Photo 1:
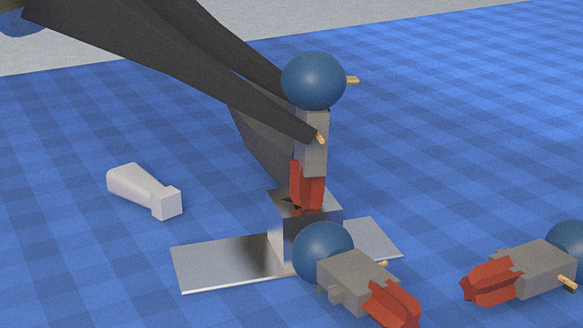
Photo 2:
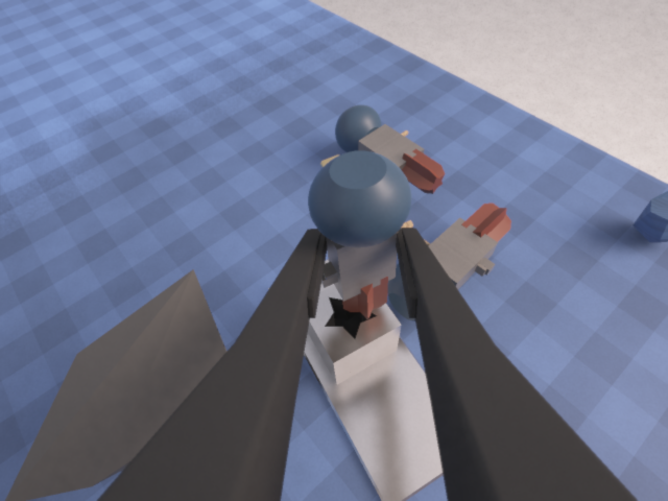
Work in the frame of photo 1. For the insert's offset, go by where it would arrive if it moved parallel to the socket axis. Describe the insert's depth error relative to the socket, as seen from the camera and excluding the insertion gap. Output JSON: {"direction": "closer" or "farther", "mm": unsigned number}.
{"direction": "closer", "mm": 6.4}
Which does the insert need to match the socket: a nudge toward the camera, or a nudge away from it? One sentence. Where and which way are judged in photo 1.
It needs a nudge away from the camera.
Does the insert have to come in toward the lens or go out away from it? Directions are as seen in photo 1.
out
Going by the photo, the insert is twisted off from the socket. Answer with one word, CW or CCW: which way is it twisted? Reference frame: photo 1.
CW
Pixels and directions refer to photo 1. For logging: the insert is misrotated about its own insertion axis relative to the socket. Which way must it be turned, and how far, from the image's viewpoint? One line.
counterclockwise 4 degrees
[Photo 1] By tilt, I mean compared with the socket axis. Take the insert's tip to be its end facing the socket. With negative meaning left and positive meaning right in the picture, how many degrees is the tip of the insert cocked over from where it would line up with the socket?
-3°
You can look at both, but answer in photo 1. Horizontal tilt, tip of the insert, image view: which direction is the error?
Left
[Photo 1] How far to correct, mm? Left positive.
1.8 mm
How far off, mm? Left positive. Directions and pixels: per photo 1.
-1.8 mm
